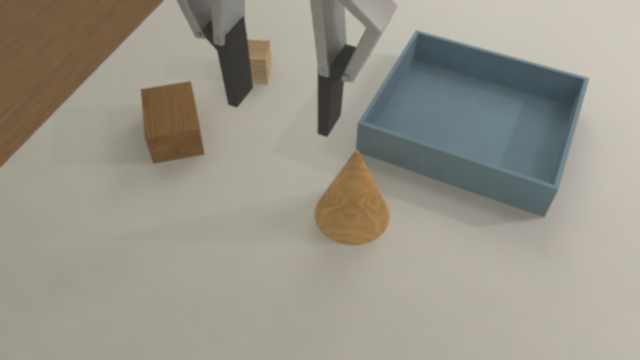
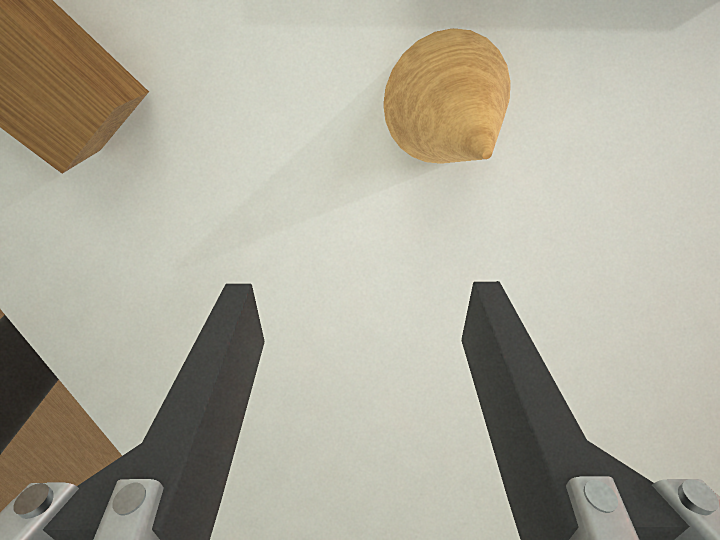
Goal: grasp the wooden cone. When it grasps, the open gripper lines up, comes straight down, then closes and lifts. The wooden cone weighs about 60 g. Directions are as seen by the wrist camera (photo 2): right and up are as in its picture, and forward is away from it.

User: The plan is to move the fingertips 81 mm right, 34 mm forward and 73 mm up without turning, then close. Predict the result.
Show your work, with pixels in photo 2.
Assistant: Open fingertips: (489, 116) and (650, 114)
Their height above the table: 63 mm
Way in: a finger hits the wooden cone at (488, 158).
Answer: A finger hits the wooden cone on the way in.
